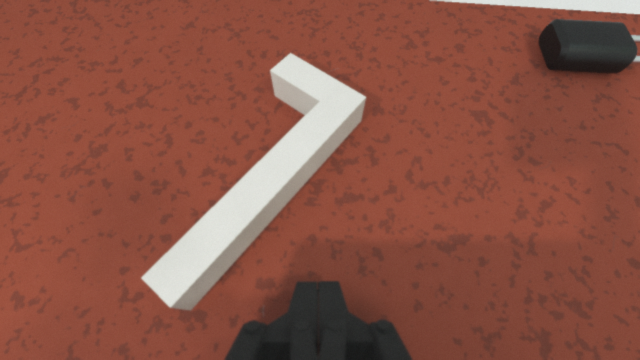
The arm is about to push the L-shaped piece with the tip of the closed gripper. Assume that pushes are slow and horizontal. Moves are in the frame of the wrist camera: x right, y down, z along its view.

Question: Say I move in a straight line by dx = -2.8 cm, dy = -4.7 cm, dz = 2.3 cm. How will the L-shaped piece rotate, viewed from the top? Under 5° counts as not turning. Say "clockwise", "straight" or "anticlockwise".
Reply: clockwise
